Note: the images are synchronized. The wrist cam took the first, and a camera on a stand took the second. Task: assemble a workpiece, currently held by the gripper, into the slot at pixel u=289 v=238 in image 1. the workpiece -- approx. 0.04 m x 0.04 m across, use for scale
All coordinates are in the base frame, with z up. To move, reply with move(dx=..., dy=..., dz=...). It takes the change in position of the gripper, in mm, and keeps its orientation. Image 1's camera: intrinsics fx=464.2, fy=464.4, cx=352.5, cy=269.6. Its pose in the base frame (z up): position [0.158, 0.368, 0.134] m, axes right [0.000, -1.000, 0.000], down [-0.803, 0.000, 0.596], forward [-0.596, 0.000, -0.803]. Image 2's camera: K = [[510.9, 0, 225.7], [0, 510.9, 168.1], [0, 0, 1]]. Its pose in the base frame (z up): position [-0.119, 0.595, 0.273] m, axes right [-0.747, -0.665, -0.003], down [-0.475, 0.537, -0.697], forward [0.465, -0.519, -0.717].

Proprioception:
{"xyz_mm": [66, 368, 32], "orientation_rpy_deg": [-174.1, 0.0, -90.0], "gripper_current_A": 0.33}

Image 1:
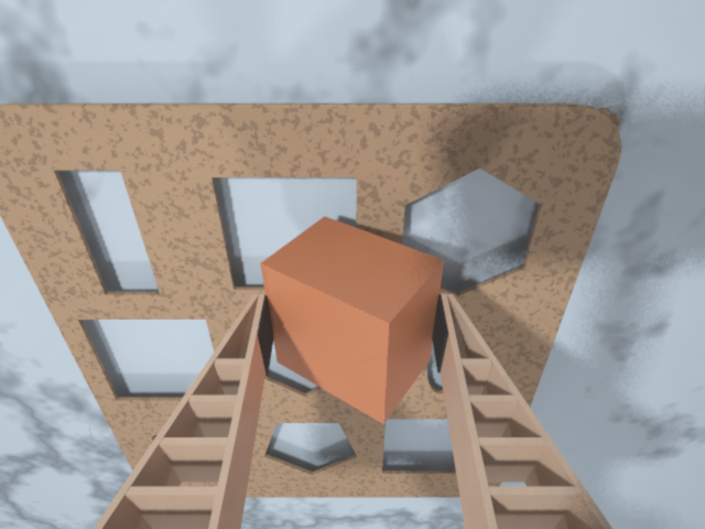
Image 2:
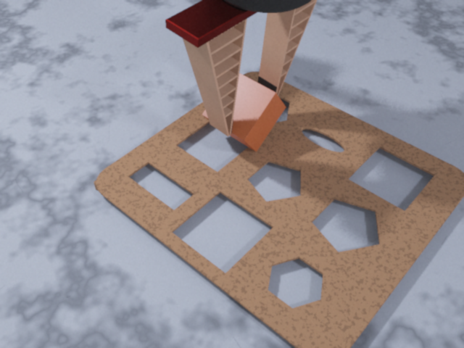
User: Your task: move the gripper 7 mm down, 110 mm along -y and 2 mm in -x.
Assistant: move(dx=-2, dy=-110, dz=-7)
